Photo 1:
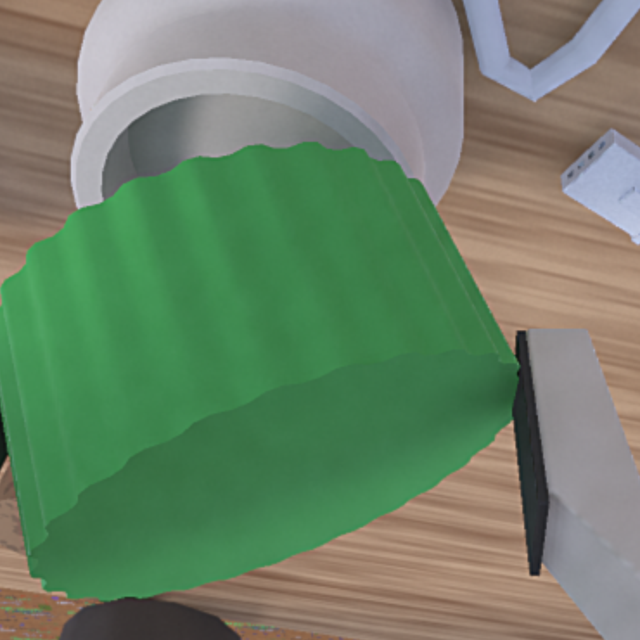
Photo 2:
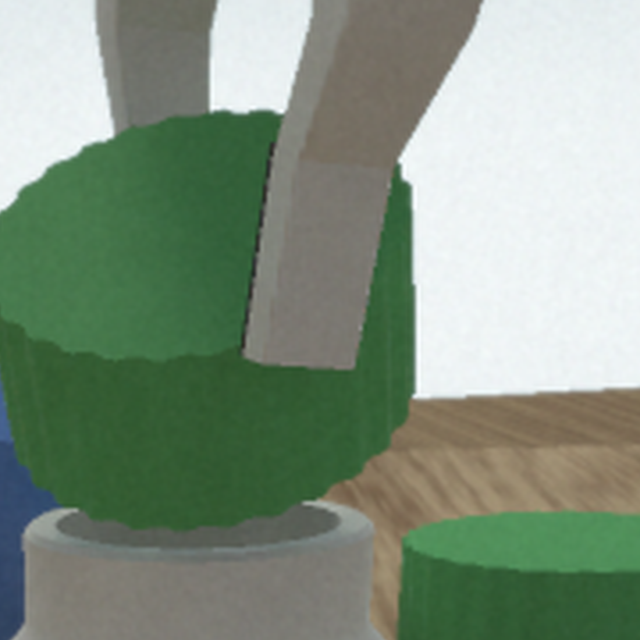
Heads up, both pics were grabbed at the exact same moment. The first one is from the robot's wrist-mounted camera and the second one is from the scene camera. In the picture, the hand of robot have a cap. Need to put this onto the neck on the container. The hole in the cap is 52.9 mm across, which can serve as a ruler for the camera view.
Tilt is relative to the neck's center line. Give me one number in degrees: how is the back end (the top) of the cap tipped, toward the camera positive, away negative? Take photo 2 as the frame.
+29°
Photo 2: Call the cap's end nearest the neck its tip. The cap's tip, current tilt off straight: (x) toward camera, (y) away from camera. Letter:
y
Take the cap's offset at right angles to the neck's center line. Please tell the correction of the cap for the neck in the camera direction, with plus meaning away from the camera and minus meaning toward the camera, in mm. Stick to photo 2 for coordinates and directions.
+1.3 mm
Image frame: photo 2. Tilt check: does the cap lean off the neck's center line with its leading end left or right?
Right
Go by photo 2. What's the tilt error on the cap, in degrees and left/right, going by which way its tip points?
6° right
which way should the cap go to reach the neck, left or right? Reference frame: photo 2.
left
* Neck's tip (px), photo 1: (247, 216)
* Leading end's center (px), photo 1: (234, 298)
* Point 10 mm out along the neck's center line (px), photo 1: (234, 263)
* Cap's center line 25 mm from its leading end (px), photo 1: (295, 470)
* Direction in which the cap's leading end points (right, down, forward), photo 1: [-0.39, -0.79, 0.48]
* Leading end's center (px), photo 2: (209, 399)
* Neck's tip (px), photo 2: (197, 521)
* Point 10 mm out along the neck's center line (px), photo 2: (198, 451)
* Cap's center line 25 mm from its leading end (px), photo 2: (193, 243)
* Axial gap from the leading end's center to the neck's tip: 17.5 mm
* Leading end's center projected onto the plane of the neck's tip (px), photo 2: (207, 522)
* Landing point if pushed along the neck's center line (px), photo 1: (257, 212)
